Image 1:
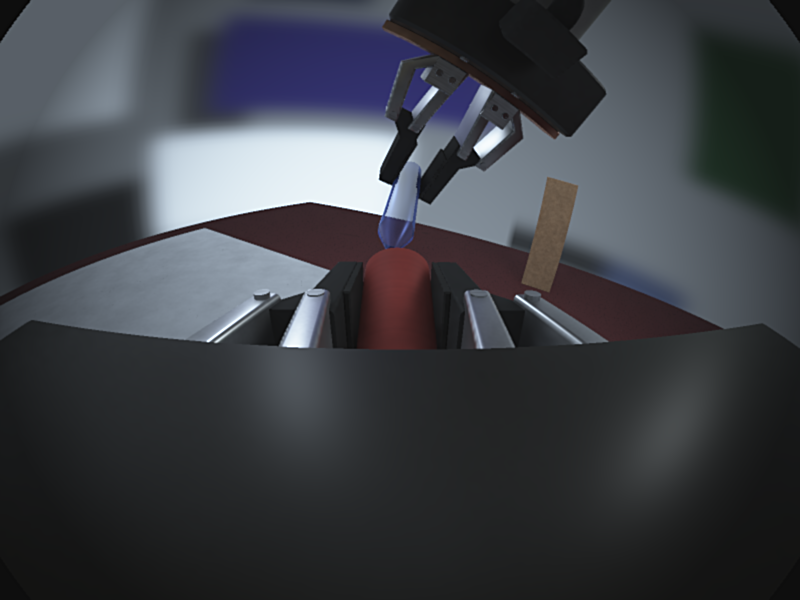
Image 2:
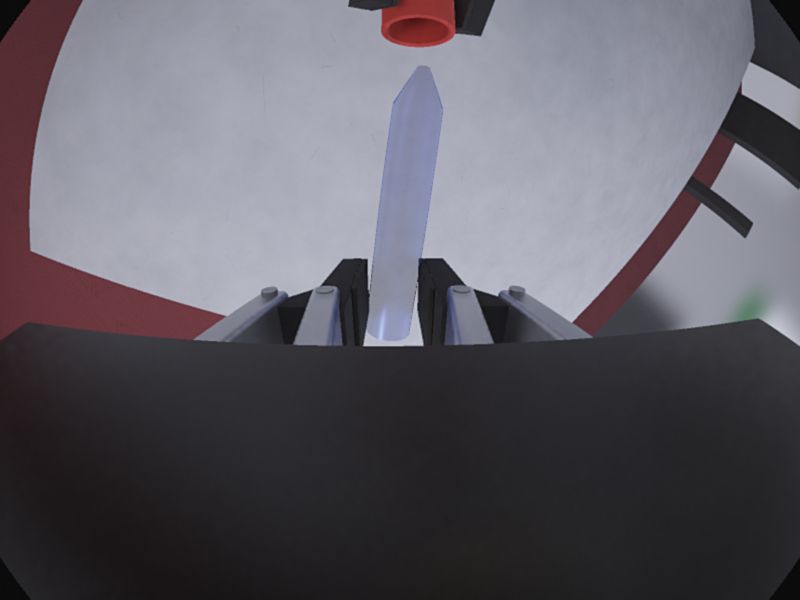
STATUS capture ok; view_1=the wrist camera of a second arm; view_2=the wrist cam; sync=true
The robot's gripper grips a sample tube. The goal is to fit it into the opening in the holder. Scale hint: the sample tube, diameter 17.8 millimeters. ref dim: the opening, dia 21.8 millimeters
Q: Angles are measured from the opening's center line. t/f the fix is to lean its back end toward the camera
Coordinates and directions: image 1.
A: true
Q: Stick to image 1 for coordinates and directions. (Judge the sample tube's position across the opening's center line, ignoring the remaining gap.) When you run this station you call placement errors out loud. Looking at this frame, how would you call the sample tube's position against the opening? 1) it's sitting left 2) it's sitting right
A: 1
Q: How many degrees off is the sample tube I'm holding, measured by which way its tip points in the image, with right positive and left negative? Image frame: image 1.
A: -6.3°
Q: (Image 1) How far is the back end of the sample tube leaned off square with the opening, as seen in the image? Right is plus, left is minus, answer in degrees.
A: 6.3°
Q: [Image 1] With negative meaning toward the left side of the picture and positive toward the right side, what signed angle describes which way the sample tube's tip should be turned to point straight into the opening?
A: +6.3°
